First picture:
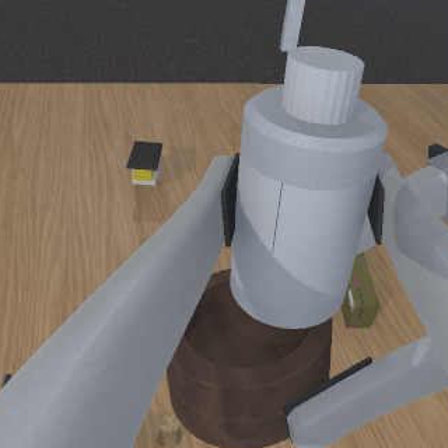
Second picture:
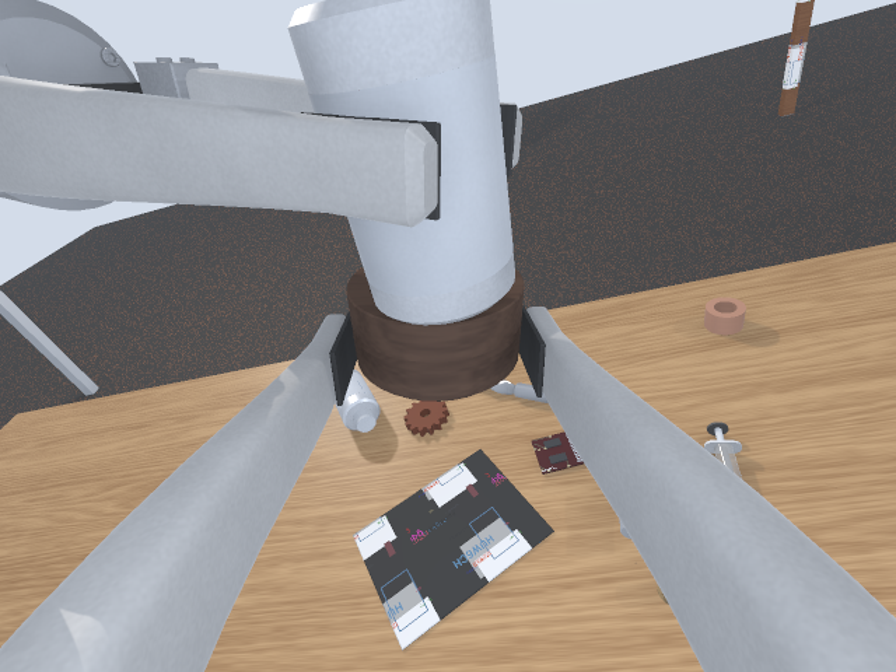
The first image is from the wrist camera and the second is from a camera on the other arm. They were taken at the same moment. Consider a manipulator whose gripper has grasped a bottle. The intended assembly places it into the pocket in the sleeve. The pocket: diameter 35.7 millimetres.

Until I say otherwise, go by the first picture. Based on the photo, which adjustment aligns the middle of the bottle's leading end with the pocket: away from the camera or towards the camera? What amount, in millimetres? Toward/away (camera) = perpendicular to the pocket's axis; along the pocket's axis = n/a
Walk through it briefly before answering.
The first picture: leading end at [287, 286], pocket at [248, 316]
The second picture: leading end at [444, 288], pocket at [435, 279]
Let g be the gap along the axis, d the offset away from the first picture's camera, and s the offset to the right in the first picture
s ≈ 11.3 mm
In the first picture it looks 7.3 mm out along the axis: 0.74 g + 0.67 d - 0.04 s = 7.3
In the second picture it looks -2.1 mm out along the axis: 0.9 g - 0.17 d - 0.39 s = -2.1
Solving: g = 3.9 mm, d = 7.2 mm
Answer: towards, 7.2 mm

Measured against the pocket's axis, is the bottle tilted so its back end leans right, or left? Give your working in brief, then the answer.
Leading end at [287, 286]
50 mm back along its center line: [313, 135]
If it were straight, that would be at [288, 125]
The difference has a component of 23.2 px right
At about 4.09 px/mm, that's 23.2 / 4.09 = 5.7 mm
Its back end leans asin(5.7 / 50) = 7° that way, so its leading end points left
Answer: right

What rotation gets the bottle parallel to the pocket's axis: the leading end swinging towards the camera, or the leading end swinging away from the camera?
towards

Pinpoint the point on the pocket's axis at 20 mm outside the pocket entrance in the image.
[246, 257]

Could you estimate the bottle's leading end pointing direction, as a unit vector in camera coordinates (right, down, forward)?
[-0.15, 0.85, 0.50]

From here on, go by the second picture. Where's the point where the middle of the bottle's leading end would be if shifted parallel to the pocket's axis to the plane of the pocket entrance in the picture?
[445, 302]

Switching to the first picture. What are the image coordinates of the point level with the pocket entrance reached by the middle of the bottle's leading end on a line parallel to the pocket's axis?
[287, 296]
